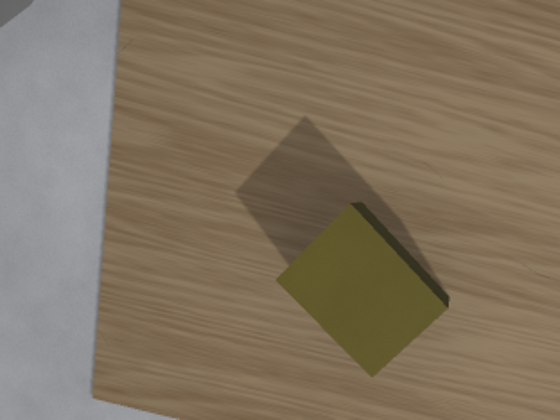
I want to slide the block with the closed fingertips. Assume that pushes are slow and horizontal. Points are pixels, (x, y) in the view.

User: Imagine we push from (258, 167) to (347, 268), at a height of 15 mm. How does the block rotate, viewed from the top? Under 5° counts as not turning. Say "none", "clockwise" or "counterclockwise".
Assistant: none
